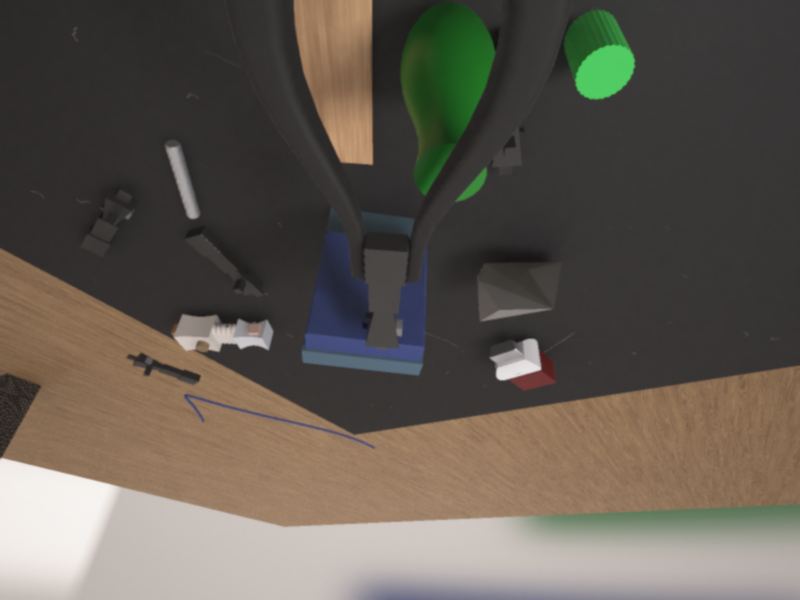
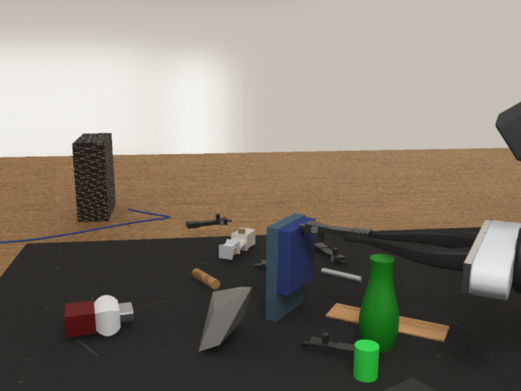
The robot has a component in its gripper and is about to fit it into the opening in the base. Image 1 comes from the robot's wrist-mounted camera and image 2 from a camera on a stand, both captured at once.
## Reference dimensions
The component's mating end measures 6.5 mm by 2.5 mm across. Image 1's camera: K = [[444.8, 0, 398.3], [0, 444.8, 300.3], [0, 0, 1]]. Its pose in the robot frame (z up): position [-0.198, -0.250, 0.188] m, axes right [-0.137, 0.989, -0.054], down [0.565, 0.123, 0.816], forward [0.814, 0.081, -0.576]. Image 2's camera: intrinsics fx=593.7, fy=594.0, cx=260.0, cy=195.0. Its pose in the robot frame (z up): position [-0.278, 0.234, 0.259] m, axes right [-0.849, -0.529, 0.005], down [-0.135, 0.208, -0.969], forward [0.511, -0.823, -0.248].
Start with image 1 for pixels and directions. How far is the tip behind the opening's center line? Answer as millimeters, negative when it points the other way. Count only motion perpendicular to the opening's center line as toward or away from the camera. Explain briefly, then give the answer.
Image 1: tip at (382, 346), opening at (370, 325)
Image 2: tip at (299, 225), opening at (302, 234)
Let g be the gap along the axis, d the offset away from image 1's camera, and s the offset to the right in image 1
s ≈ 7.1 mm
In image 1 it looks -8.1 mm out along the axis: 0.52 g + 0.85 d - 0.03 s = -8.1
In image 2 it looks -3.8 mm out along the axis: 0.9 g + 0.12 d - 0.42 s = -3.8
Solving: g = 0.4 mm, d = -9.5 mm
So: -9.5
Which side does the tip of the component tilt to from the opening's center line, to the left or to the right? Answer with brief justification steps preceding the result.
Tip at (382, 346)
50 mm back along its center line: (385, 276)
If it were straight, that would be at (398, 276)
The difference has a component of 12.4 px to the left
At about 2.92 px/mm, that's 12.4 / 2.92 = 4.2 mm
Its tail end leans asin(4.2 / 50) = 5° that way, so its tip points to the right
So: right
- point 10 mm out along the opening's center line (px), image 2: (311, 235)
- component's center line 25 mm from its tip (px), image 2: (324, 229)
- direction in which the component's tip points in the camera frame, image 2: [-0.89, -0.11, 0.44]
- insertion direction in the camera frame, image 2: [-0.85, -0.13, 0.51]
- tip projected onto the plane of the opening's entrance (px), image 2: (299, 225)
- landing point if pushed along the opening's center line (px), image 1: (382, 347)
